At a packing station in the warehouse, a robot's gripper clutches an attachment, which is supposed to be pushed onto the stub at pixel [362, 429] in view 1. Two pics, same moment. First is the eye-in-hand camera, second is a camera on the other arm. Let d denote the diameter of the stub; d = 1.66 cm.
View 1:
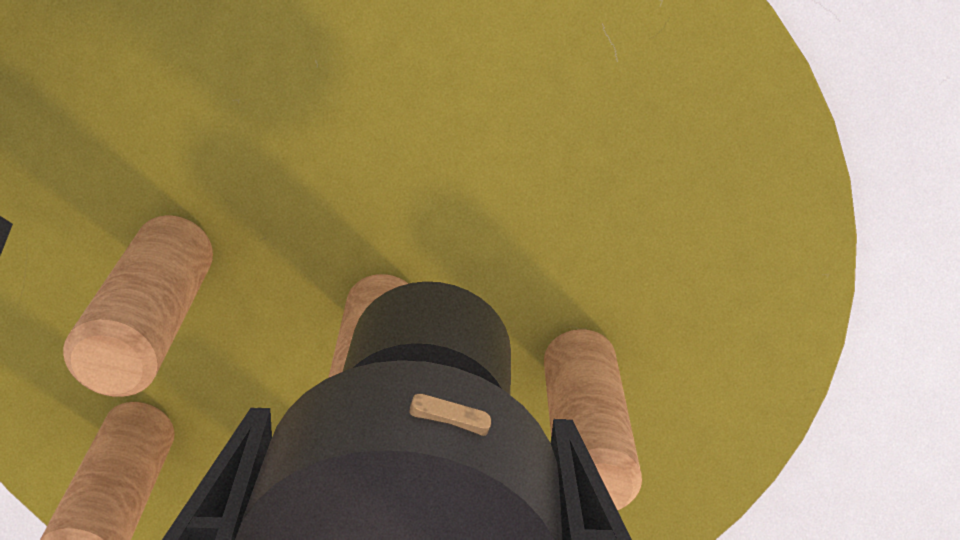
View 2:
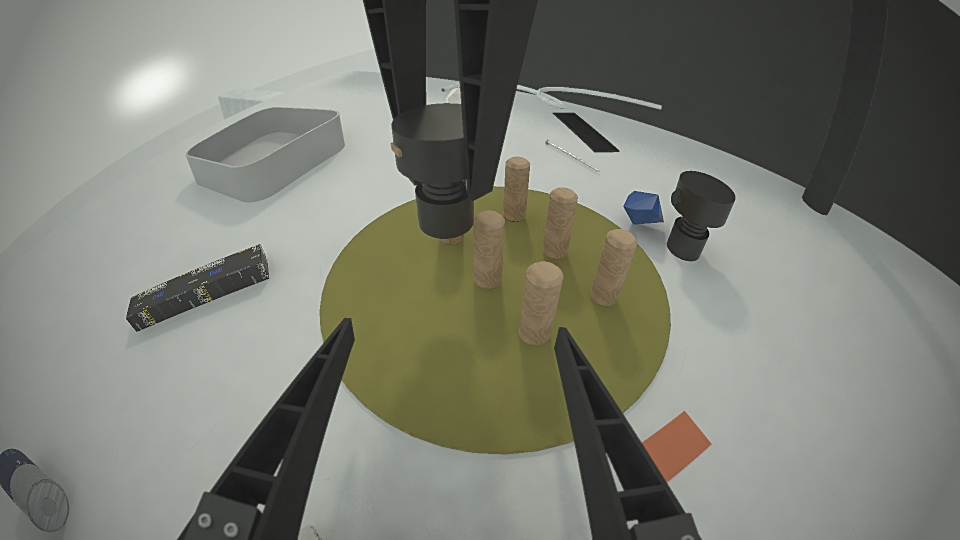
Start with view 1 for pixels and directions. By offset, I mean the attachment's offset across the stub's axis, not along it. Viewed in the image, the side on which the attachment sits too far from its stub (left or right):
Right
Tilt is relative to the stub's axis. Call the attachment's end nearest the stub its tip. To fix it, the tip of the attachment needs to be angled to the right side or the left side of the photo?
It needs to be angled to the left side.
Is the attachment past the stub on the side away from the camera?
No
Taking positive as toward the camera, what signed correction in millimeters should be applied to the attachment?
-19.6 mm
